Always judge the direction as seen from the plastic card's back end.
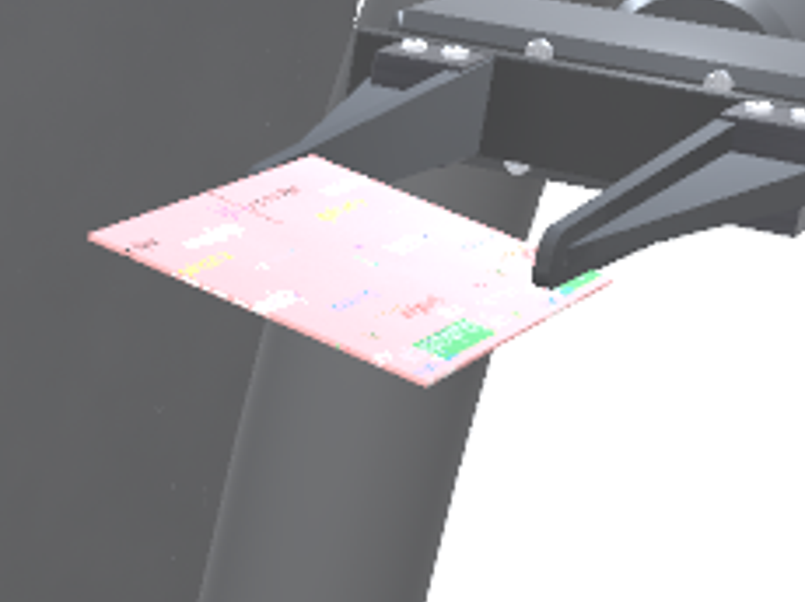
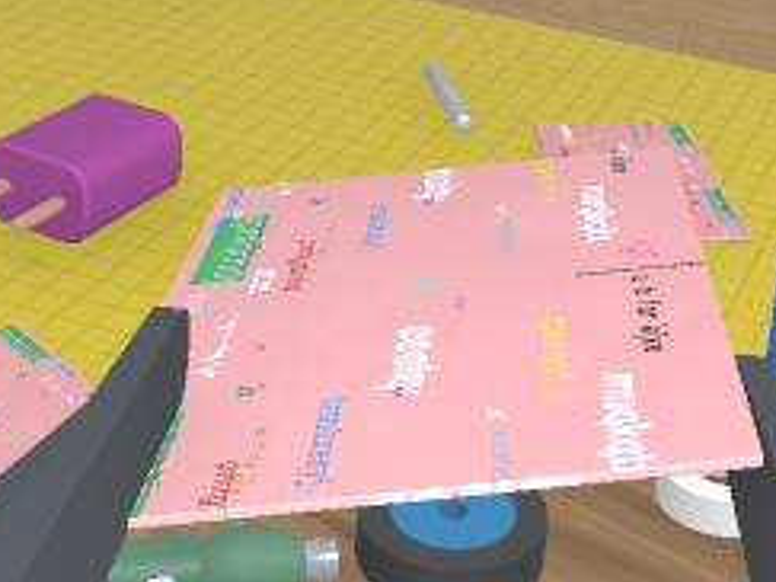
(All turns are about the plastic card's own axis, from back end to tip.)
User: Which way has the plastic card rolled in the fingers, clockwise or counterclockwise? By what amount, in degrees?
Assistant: 11° counterclockwise
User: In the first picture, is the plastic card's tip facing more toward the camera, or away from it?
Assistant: Toward
